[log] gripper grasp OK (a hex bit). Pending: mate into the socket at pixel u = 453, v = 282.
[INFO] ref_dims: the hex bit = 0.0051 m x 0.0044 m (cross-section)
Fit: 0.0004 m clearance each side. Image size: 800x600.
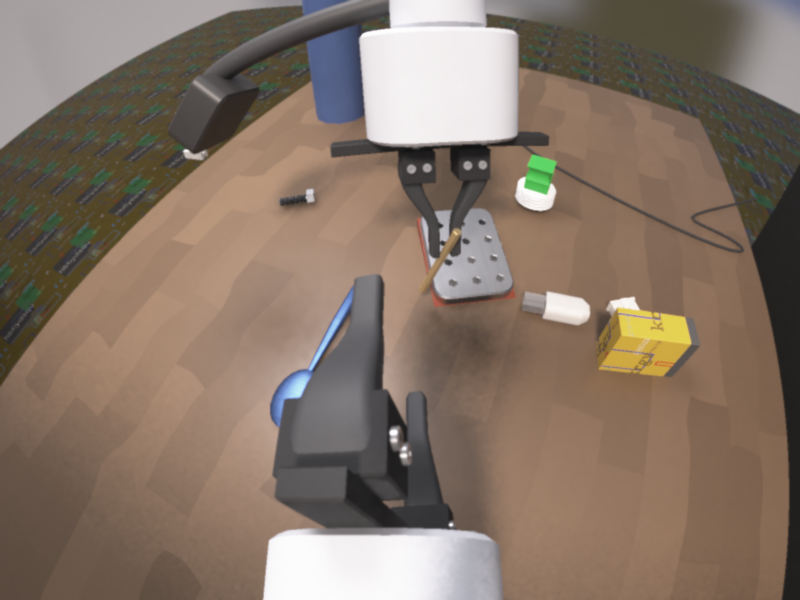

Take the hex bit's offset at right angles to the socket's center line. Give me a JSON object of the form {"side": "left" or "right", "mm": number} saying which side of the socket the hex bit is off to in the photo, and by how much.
{"side": "left", "mm": 20.6}
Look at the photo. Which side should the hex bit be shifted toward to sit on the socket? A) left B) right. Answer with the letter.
B
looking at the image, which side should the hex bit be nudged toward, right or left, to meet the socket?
right
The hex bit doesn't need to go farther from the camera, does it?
Yes, it does.
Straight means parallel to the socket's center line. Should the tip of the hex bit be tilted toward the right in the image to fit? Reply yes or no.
yes
